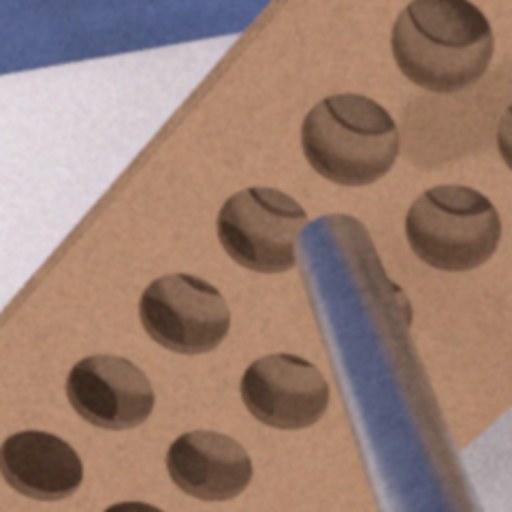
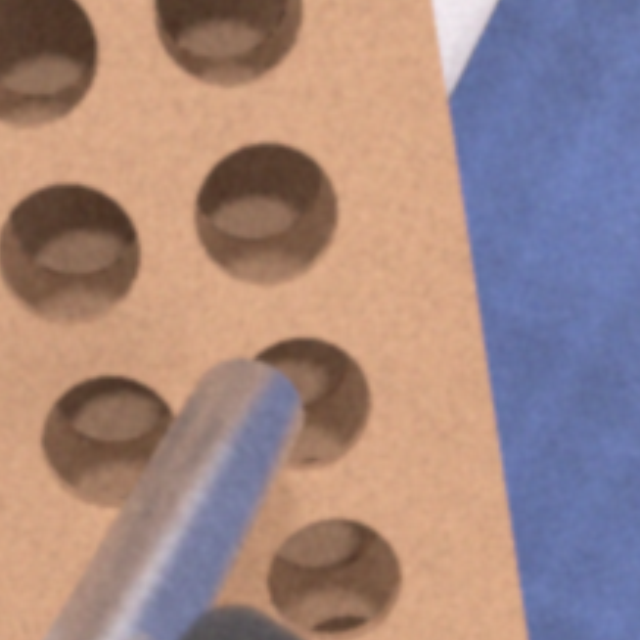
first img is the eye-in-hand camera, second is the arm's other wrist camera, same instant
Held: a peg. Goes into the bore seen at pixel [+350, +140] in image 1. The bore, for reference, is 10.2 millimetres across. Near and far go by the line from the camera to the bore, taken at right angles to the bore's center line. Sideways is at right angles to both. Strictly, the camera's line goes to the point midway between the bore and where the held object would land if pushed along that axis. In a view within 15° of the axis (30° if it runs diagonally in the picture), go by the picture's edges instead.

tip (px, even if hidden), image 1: [331, 244]
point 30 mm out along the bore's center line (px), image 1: [298, 274]
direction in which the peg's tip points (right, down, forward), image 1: [-0.29, -0.57, 0.77]
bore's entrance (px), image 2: [301, 405]
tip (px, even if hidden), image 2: [249, 406]
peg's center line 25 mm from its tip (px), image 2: [137, 612]
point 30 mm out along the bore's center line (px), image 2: [340, 553]
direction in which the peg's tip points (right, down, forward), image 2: [0.27, -0.53, 0.80]
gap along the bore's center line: 12.3 mm
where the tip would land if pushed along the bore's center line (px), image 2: [240, 356]
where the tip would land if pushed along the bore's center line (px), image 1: [349, 192]
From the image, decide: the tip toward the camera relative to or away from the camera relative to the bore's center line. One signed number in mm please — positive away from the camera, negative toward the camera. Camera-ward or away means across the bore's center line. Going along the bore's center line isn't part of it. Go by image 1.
5.5
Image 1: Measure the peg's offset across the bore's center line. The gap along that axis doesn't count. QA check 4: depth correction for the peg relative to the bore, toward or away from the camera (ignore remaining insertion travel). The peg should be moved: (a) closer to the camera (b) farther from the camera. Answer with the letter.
a
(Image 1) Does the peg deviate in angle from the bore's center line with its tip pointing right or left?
left
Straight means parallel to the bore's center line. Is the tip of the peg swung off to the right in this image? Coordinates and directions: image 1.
No.
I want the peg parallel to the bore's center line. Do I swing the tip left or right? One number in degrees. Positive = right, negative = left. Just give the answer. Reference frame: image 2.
-20
